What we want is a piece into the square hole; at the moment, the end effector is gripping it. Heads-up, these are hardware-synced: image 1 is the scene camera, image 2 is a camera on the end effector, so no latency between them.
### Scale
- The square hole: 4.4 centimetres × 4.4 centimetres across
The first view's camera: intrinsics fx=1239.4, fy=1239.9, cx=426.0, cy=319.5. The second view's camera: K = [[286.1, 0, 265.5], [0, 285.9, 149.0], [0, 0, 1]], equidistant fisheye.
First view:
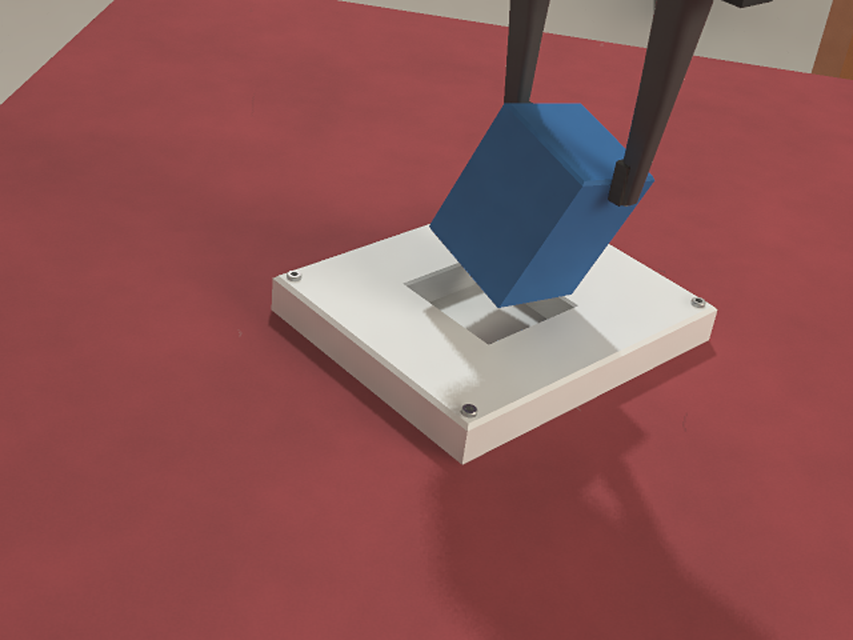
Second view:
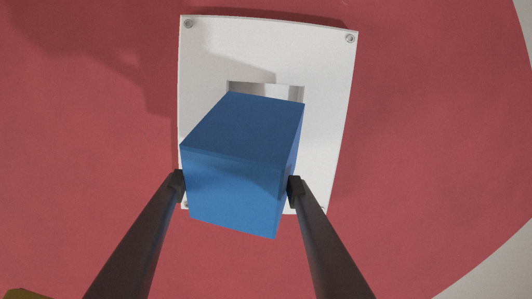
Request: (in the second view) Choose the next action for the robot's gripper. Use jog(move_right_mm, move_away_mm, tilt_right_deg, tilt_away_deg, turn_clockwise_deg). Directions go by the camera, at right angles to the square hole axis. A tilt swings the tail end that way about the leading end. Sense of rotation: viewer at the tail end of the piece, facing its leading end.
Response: jog(0.6, -2.0, 20, -8, 0)
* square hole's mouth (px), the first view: (490, 294)
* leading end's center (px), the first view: (499, 263)
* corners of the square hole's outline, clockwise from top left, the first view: (406, 284), (492, 251), (574, 305), (488, 342)
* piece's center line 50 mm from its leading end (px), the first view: (571, 156)
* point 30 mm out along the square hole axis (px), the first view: (502, 223)
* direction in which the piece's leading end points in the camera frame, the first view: [-0.45, 0.70, 0.55]
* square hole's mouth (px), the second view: (262, 119)
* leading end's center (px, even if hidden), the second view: (263, 129)
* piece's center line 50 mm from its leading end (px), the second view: (234, 187)
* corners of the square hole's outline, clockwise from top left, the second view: (228, 81), (303, 86), (294, 155), (225, 151)
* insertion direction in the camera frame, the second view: [-0.07, -0.38, 0.92]
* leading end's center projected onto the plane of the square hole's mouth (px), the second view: (262, 122)
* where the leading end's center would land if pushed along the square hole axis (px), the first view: (494, 293)
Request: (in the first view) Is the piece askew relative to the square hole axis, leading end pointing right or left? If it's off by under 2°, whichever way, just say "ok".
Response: left
